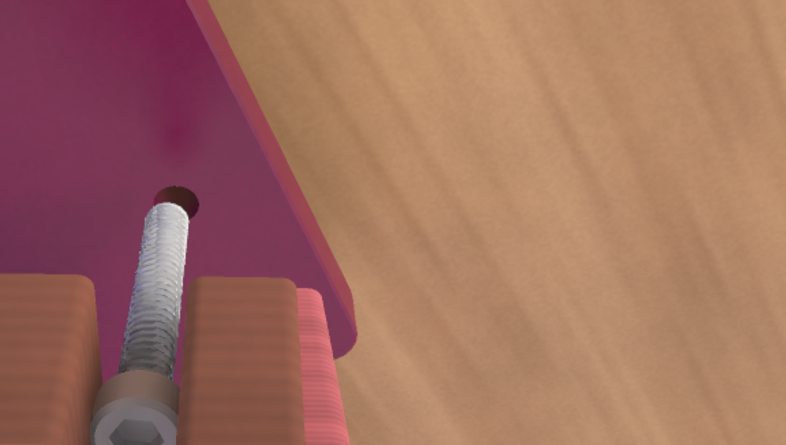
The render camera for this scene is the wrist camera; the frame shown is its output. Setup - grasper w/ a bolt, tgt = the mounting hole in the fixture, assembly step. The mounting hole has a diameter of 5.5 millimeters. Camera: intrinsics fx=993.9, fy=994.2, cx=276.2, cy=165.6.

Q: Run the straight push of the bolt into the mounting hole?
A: No. Tilt the bolt's tail end 8.2 deg away from the camera, pivoting on its tip. Move the bolt 0.8 mm right and 3.4 mm away from the camera. Then push it straight in.
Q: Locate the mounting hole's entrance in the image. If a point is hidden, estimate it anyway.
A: (176, 204)
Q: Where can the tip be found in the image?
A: (167, 220)
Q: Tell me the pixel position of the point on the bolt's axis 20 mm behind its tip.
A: (152, 323)
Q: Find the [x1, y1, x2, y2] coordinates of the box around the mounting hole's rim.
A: [153, 185, 199, 222]
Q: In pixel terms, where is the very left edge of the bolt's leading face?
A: (146, 218)
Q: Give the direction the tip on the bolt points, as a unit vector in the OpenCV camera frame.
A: [-0.03, -0.44, 0.90]
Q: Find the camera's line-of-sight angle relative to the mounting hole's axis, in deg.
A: 36.7
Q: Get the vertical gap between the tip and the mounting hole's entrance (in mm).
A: 7.8
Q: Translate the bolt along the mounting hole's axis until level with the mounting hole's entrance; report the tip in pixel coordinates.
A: (172, 180)
